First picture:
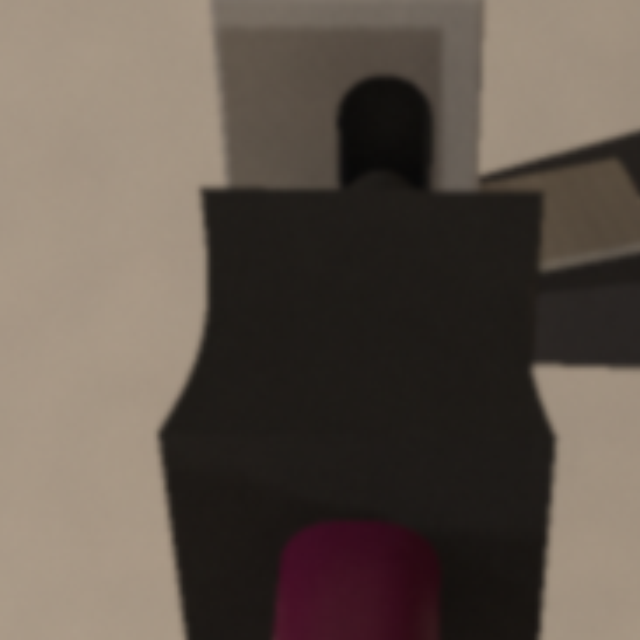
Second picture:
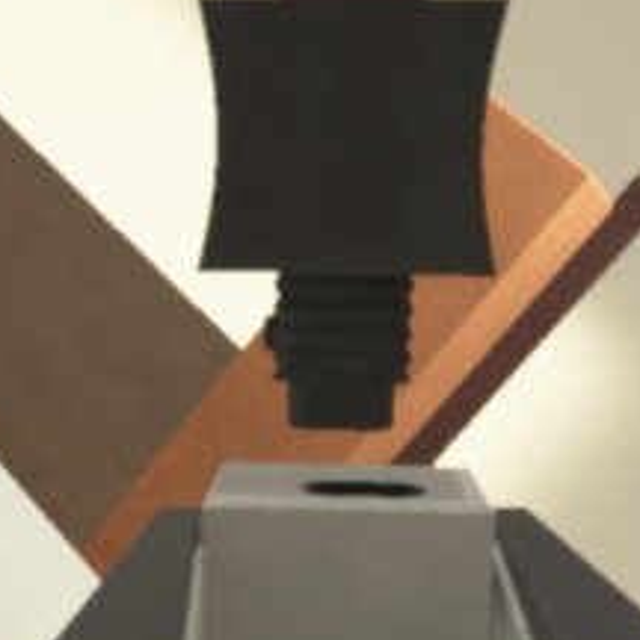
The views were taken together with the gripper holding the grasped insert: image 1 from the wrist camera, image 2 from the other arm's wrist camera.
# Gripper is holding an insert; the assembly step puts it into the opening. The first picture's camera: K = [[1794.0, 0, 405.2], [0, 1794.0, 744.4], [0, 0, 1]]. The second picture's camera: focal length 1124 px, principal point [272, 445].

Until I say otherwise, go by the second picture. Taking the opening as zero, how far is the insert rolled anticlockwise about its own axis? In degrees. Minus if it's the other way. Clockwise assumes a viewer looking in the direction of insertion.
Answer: 0
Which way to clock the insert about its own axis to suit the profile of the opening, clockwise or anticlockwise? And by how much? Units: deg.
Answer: 0°
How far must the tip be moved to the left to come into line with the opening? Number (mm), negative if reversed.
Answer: -3
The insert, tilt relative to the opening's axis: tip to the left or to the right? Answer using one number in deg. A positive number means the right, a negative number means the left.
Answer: 0
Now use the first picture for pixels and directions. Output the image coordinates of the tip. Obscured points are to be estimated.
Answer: [381, 232]
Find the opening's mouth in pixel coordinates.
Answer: [385, 155]
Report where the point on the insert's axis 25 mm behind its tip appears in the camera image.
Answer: [372, 404]
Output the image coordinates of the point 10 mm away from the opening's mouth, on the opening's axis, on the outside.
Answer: [384, 215]
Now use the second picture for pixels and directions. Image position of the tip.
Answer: [340, 427]
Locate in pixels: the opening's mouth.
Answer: [362, 488]
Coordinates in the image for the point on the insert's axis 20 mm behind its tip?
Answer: [344, 268]
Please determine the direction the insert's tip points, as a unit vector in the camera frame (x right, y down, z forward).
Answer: [-0.01, 0.99, 0.17]
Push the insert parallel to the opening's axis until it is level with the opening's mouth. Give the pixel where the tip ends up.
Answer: [338, 487]
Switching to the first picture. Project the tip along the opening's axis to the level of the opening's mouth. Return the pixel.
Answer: [382, 184]
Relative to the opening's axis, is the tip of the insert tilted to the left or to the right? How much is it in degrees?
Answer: 1° right
